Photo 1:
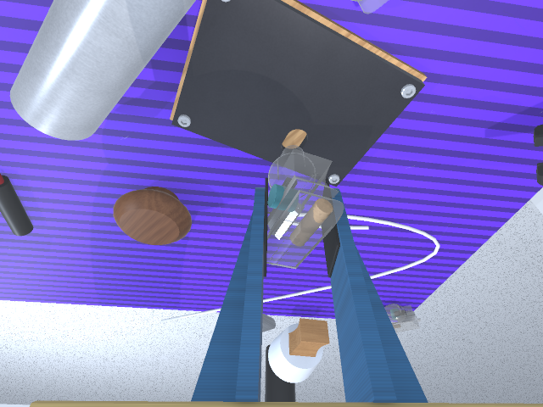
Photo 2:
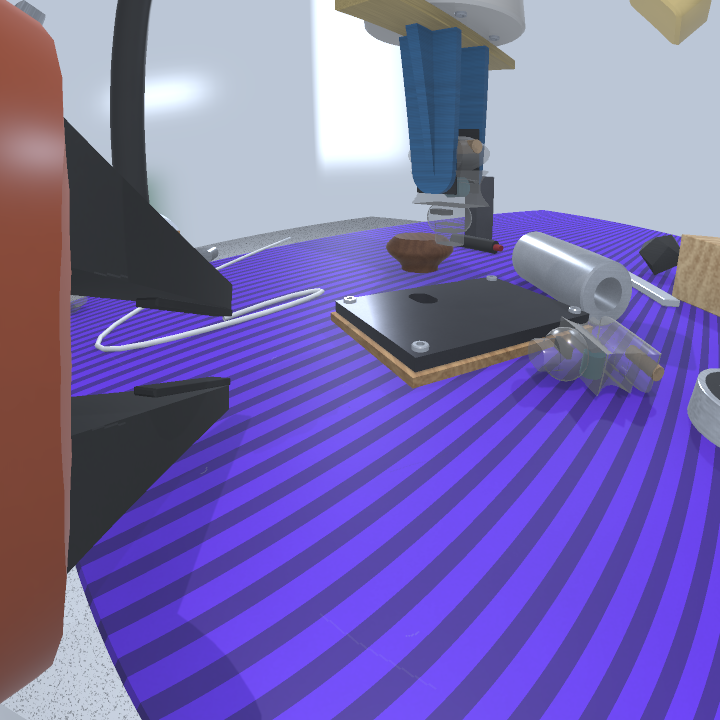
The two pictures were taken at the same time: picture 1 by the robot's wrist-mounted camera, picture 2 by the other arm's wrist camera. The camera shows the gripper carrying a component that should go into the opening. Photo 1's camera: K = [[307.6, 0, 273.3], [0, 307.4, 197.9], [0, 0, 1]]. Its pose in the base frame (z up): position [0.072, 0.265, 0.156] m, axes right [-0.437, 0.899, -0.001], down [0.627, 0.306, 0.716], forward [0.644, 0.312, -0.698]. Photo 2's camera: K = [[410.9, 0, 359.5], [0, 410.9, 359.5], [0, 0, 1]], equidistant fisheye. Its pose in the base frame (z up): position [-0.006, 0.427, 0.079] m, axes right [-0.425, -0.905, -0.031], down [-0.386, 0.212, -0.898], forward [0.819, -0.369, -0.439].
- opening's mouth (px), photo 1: (294, 142)
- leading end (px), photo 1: (290, 157)
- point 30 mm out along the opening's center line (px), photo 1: (297, 179)
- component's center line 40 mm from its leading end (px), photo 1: (296, 228)
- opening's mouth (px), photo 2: (423, 298)
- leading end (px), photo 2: (449, 243)
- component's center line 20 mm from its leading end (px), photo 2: (448, 201)
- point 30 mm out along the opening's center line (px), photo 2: (424, 238)
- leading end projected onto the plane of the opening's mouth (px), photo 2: (447, 300)
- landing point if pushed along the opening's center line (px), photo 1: (288, 123)
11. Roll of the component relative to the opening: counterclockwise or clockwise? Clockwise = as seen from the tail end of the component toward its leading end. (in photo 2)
counterclockwise
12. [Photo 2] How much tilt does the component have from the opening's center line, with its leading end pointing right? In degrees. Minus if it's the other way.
2
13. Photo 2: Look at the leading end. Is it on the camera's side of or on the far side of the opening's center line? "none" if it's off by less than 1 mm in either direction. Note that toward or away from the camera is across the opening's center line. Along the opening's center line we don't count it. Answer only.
camera's side
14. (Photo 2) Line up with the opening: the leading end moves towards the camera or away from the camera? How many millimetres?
away, 2 mm
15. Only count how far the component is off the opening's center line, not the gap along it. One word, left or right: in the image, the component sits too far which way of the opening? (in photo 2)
right
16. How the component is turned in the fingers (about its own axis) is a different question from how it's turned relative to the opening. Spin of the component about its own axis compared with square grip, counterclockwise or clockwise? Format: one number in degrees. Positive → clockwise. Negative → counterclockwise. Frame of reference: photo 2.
21
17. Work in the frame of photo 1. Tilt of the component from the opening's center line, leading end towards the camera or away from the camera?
towards
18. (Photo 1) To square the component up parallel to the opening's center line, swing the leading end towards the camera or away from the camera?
away
